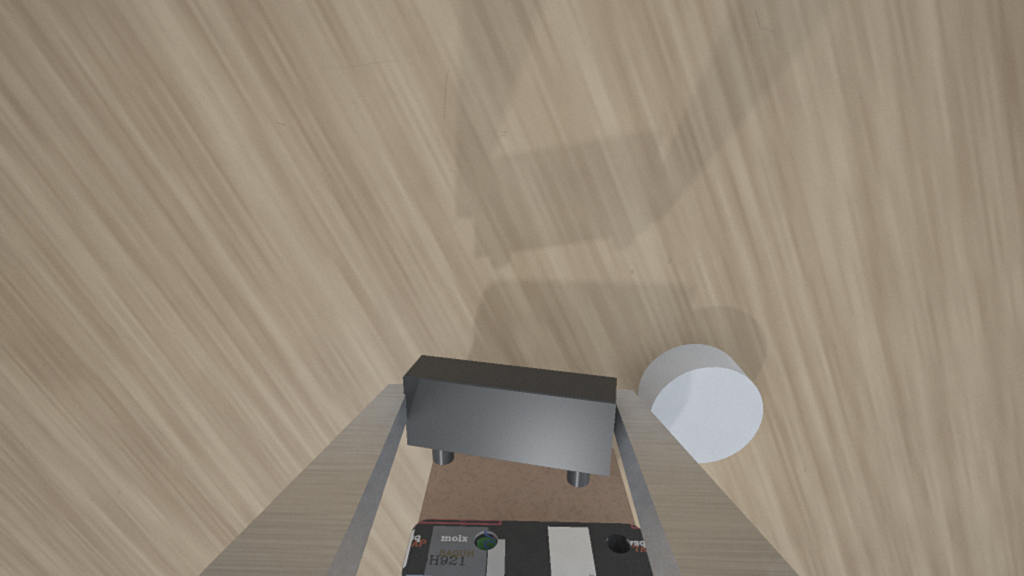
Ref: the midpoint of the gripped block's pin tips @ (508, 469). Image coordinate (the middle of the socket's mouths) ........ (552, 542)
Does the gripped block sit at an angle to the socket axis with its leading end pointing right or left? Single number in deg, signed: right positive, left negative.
0
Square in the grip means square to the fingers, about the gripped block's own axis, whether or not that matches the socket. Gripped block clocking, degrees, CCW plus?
-12°
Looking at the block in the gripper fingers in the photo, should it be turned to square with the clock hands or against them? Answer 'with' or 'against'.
against
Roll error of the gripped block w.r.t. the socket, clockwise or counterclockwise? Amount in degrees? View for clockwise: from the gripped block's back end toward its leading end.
clockwise, 12 deg
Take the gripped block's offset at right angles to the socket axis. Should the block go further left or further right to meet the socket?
right
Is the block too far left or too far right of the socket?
left
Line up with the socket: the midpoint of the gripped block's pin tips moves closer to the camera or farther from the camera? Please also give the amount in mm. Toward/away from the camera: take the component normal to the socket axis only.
closer, 2.2 mm
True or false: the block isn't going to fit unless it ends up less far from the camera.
True
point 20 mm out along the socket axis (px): (555, 496)
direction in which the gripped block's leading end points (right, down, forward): [-0.01, 0.94, 0.33]
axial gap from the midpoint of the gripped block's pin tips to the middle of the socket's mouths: 27.8 mm
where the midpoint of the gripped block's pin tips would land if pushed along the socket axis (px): (507, 533)
